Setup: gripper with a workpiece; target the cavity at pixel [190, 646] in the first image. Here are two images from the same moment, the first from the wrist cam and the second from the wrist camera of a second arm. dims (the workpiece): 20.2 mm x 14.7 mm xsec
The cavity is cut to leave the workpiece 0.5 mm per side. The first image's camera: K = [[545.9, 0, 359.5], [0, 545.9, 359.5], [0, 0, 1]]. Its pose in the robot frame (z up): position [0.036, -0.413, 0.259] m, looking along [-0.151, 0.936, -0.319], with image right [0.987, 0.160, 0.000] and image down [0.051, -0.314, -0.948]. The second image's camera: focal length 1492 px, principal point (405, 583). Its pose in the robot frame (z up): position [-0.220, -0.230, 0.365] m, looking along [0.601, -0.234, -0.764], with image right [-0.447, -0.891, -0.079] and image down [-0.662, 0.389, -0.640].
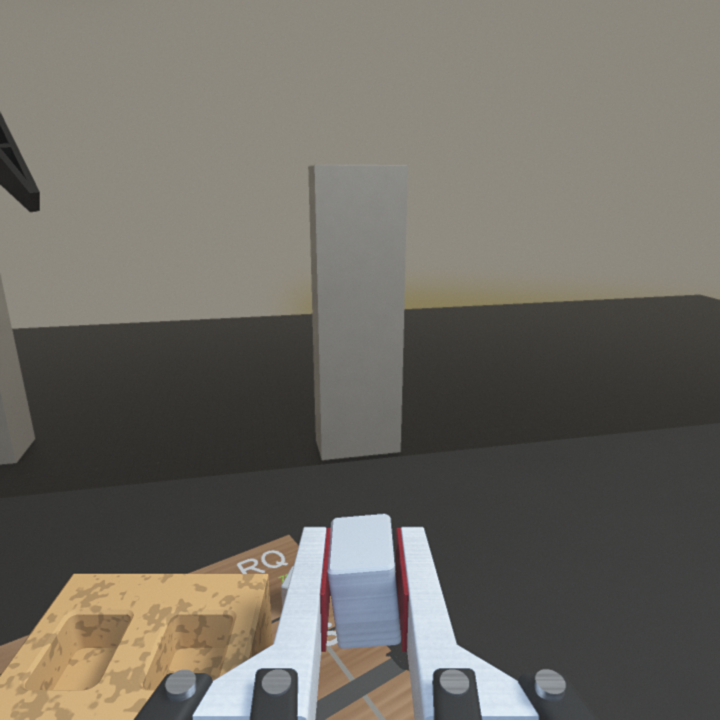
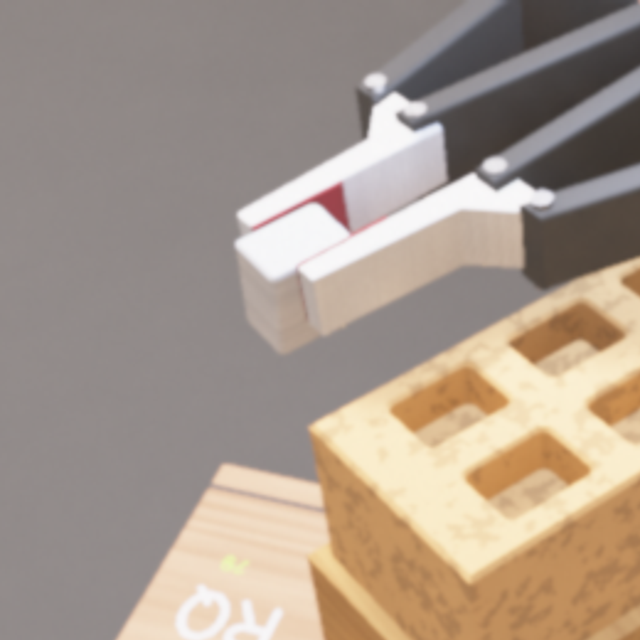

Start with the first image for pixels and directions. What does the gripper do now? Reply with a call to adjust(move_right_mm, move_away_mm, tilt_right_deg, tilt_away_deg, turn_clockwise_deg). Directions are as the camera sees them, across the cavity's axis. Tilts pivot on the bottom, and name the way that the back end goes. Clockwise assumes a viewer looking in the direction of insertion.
adjust(-42.1, -1.1, 6, -1, 0)
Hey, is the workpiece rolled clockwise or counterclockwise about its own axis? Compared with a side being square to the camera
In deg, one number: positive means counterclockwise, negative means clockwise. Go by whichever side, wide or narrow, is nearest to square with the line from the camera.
-4.1
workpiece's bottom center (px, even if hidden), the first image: (369, 615)
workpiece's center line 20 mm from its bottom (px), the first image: (361, 547)
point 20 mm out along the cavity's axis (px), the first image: (181, 575)
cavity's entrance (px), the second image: (449, 403)
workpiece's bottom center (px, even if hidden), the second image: (302, 318)
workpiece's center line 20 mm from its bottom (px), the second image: (294, 247)
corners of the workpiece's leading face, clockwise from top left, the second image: (249, 319), (321, 282), (356, 316), (283, 355)
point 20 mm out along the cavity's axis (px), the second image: (443, 326)
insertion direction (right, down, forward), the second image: [0.08, 0.64, 0.76]
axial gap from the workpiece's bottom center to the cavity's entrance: 0.08 cm
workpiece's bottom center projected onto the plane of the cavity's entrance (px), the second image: (303, 320)
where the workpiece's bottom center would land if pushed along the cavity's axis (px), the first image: (369, 617)
